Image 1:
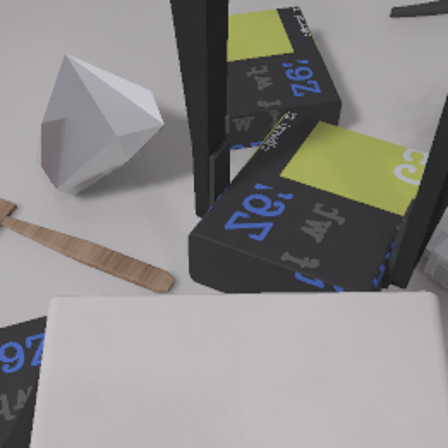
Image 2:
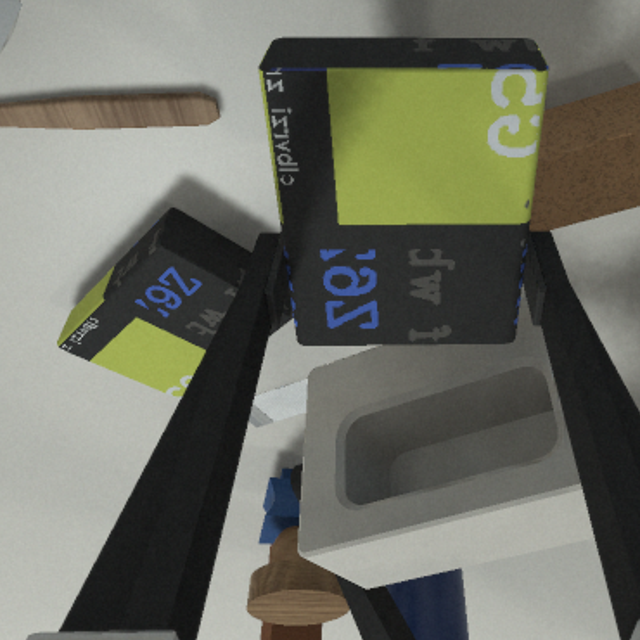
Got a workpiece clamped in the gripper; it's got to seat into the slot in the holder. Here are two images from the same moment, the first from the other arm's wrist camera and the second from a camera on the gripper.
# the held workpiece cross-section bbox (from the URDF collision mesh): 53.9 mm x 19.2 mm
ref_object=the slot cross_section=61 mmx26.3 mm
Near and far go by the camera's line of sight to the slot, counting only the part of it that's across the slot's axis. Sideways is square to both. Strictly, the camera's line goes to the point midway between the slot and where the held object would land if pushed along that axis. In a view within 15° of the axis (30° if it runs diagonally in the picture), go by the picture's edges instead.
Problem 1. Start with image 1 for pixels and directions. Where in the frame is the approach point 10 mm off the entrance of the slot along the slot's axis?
(259,308)
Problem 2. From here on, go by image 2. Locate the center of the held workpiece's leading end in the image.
(406,320)
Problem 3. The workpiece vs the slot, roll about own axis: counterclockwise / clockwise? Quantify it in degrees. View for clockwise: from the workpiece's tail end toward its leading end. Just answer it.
0°
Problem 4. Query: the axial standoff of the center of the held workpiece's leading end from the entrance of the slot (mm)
27.3 mm
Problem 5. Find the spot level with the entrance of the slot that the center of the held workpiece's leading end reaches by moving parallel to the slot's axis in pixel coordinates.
(449,370)
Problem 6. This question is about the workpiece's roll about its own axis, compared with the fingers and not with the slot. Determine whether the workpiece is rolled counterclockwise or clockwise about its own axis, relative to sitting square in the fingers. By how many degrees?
0°
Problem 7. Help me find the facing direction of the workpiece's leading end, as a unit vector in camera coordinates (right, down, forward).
[-0.01, 0.81, 0.58]
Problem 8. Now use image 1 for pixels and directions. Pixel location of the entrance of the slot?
(260,344)
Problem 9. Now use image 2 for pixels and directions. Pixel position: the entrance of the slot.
(440,431)
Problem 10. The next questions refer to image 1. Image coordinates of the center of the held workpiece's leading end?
(272,288)
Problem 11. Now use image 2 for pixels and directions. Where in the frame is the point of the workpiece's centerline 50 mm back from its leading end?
(405,141)
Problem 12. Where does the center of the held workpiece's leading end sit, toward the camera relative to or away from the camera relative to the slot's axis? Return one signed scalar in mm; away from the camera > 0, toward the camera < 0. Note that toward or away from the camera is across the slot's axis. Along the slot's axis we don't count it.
13.0
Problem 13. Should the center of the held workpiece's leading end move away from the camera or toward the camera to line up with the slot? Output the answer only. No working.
toward
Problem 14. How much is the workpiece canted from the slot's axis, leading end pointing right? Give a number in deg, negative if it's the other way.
-28
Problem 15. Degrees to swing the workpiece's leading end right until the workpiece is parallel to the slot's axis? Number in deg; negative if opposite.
28
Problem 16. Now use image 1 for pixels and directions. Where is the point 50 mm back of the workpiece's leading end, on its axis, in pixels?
(335,189)
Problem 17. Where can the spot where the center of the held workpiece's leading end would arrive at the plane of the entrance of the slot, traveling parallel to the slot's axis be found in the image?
(275,376)
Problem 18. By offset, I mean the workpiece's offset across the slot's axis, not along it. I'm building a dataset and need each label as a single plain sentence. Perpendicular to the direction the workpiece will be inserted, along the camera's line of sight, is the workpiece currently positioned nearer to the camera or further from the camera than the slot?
It is positioned further from the camera.
